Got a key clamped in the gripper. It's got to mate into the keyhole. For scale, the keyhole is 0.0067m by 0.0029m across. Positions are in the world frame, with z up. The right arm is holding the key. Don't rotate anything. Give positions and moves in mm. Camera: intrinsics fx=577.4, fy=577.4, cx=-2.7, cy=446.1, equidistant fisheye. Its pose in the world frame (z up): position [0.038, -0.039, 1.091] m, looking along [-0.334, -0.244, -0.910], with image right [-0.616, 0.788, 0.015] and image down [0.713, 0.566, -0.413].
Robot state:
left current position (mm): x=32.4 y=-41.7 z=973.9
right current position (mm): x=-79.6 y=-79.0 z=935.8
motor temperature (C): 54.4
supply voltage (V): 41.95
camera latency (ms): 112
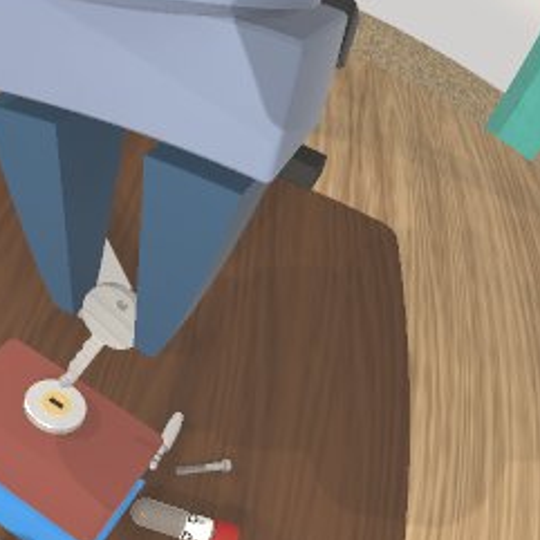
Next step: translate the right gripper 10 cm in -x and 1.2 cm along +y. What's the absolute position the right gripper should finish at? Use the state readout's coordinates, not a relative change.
x=-179.6 y=-67.0 z=935.8
